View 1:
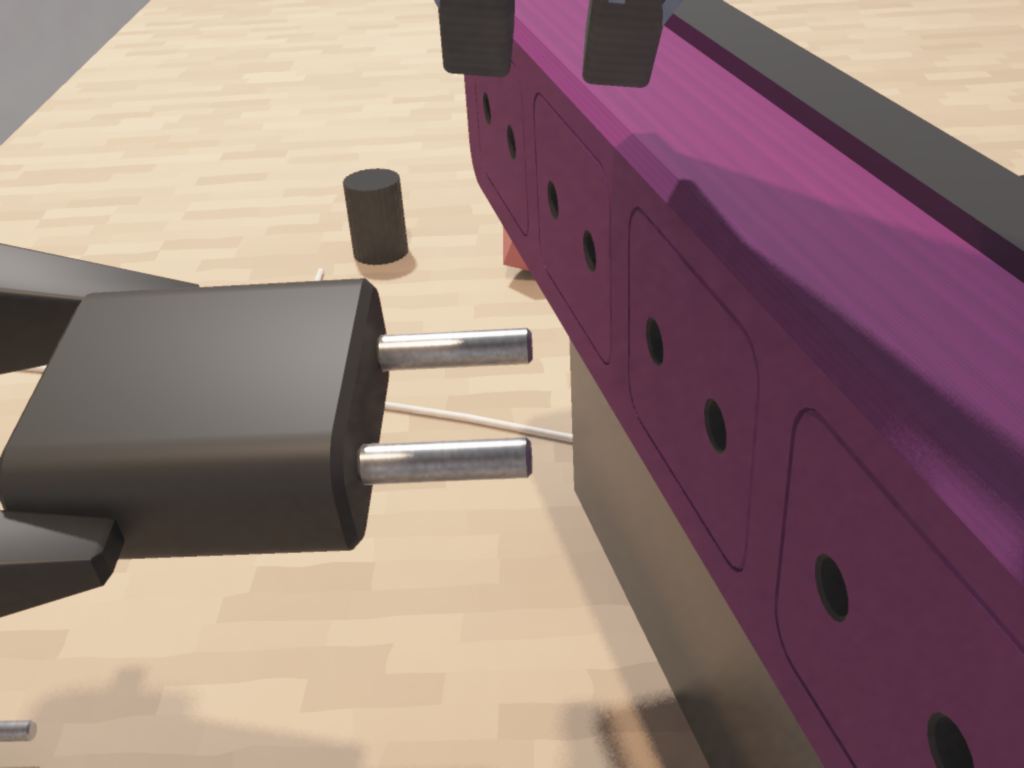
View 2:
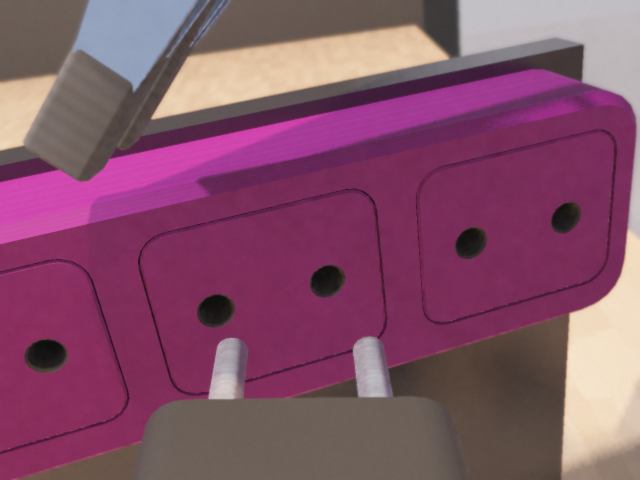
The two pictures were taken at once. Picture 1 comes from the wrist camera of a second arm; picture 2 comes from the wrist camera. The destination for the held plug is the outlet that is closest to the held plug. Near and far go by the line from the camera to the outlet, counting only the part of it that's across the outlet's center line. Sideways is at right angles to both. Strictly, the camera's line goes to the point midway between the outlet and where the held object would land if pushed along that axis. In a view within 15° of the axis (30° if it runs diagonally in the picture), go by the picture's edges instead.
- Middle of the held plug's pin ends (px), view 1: (531, 398)
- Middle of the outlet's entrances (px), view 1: (683, 381)
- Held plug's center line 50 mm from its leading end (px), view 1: (99, 418)
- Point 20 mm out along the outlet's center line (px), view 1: (516, 413)
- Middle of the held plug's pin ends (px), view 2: (300, 347)
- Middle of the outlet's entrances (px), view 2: (272, 295)
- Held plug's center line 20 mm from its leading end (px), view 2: (301, 453)
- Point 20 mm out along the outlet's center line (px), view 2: (306, 363)
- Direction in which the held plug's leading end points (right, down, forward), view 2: [-0.03, -0.48, 0.88]
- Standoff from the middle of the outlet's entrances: 18 mm
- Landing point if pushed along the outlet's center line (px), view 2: (270, 288)
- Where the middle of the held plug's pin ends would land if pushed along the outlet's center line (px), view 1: (683, 370)
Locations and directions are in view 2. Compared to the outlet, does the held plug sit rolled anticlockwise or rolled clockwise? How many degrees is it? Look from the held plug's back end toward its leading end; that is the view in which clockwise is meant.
Clockwise, 7.4 deg
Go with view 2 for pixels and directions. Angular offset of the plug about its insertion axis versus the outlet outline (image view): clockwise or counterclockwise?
clockwise
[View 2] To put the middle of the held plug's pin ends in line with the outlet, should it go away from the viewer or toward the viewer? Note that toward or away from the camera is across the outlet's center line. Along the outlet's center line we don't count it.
Away
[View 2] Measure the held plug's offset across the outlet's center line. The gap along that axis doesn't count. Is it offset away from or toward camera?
Toward
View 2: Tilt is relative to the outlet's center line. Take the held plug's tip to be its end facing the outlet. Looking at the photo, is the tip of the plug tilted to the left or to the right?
To the right.
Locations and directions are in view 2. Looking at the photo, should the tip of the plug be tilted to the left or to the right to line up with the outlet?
To the left.
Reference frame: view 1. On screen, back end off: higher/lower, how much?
Higher, 8.0°
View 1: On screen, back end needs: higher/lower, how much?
Lower, 8.0°
